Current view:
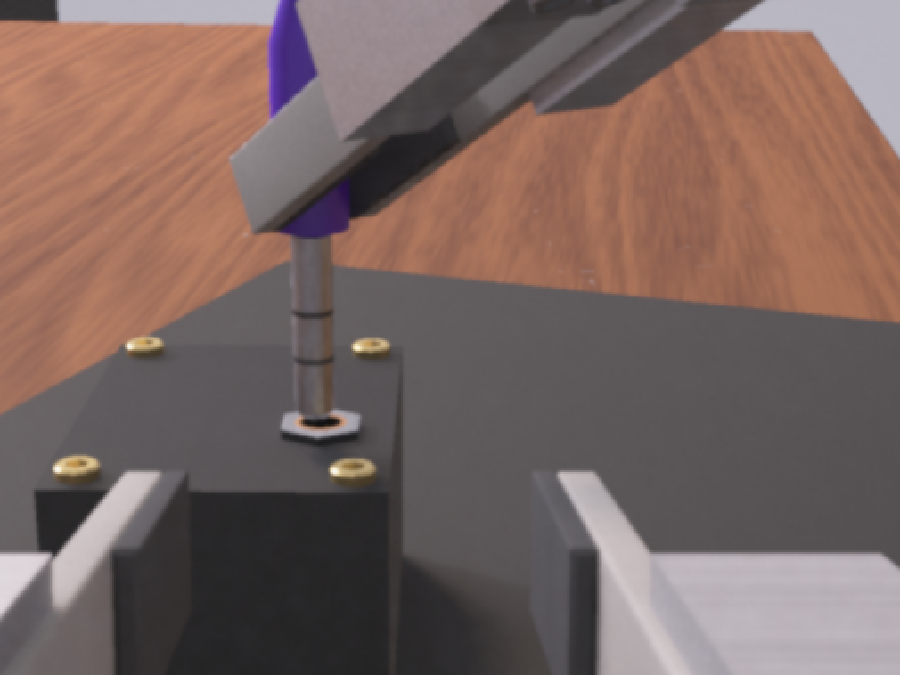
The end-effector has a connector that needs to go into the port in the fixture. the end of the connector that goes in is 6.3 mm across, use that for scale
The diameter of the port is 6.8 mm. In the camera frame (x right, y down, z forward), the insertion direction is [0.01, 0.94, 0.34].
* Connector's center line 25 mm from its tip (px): (312, 259)
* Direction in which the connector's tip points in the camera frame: [0.01, 0.94, 0.34]
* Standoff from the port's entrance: 4 mm
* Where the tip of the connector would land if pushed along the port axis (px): (315, 435)
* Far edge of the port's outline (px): (320, 415)
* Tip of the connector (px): (314, 414)
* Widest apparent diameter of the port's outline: 42 px
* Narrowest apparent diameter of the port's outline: 14 px
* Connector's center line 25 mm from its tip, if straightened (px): (312, 259)
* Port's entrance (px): (320, 422)
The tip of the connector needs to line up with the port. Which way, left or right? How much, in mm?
1 mm right
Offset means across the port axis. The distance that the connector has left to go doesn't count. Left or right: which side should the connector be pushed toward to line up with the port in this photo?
right
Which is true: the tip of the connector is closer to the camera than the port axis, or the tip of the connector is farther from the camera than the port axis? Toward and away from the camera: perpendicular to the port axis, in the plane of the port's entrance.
Closer
